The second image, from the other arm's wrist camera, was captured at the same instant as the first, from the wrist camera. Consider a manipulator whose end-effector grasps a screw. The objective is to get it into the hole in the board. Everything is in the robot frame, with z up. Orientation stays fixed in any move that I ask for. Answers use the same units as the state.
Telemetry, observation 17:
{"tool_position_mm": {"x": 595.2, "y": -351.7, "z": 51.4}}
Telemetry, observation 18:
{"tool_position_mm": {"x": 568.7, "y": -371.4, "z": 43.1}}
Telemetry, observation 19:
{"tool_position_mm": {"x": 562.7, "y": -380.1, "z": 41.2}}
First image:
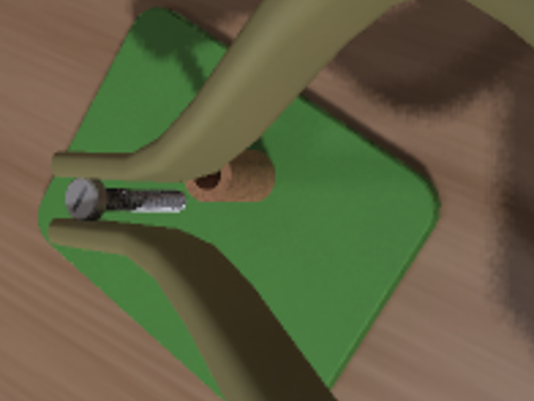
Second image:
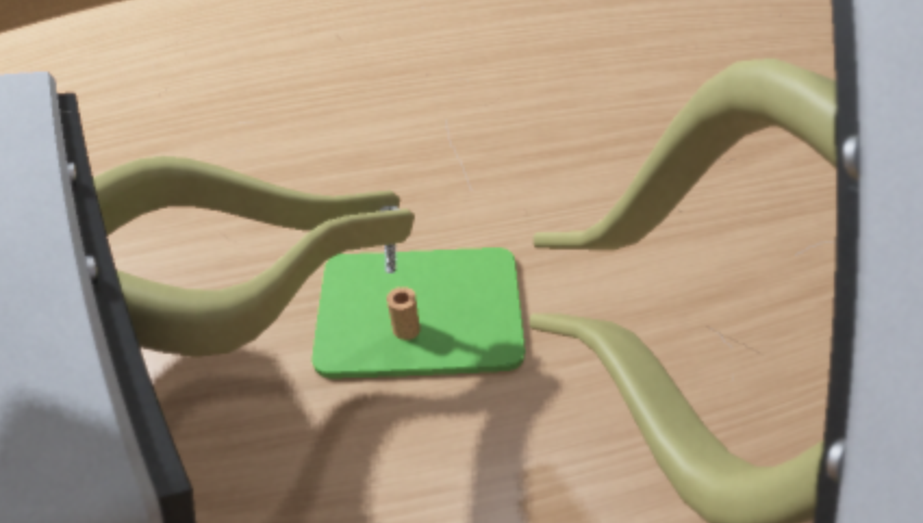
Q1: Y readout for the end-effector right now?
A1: -380.1 mm

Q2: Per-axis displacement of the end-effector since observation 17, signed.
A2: {"x": -32.5, "y": -28.4, "z": -10.2}

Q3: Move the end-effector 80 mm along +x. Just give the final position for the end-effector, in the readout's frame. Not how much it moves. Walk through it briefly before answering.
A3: Now at {"x": 562.7, "y": -380.1, "z": 41.2}
Move by {"x": 80.0, "y": 0.0, "z": 0.0}
x: 562.7 + 80.0 = 642.7
y: -380.1 + 0.0 = -380.1
z: 41.2 + 0.0 = 41.2
=> {"x": 642.7, "y": -380.1, "z": 41.2}
